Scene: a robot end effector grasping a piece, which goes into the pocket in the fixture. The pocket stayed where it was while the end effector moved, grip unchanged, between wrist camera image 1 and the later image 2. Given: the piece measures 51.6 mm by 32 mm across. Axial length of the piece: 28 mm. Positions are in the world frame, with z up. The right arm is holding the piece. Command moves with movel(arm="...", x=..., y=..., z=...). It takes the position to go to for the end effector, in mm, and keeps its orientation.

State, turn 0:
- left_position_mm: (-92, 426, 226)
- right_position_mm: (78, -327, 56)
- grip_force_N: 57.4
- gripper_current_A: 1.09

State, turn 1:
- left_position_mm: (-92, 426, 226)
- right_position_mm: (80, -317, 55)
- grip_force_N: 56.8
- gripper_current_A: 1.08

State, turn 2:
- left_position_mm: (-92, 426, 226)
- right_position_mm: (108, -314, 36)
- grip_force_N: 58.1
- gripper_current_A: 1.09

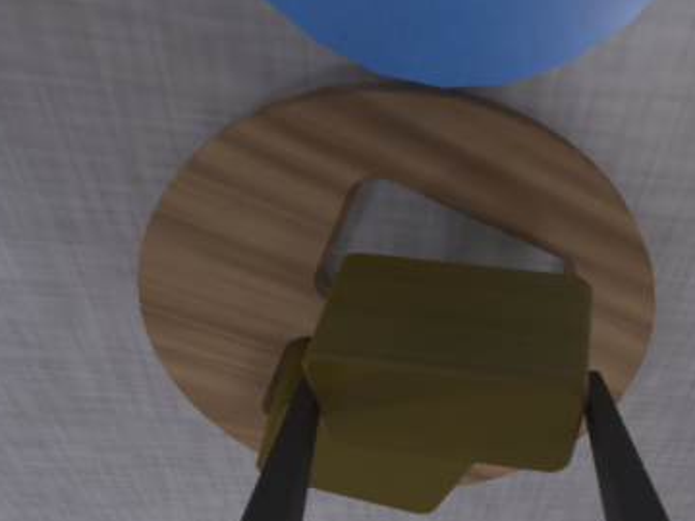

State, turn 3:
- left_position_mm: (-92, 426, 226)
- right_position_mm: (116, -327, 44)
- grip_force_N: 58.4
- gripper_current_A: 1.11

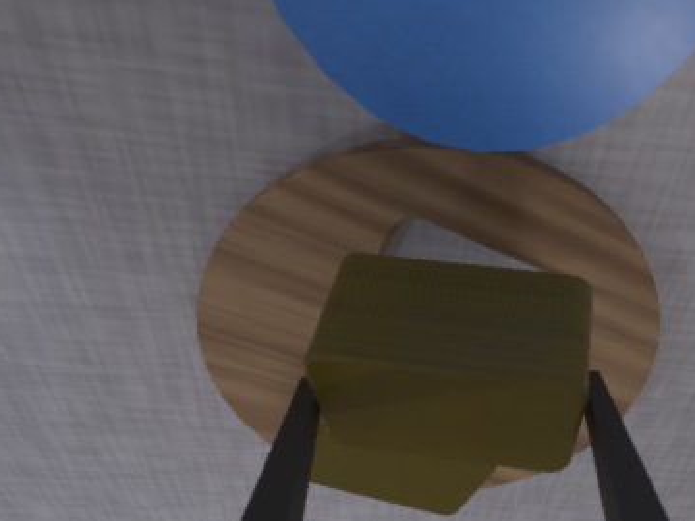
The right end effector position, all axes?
(116, -327, 44)
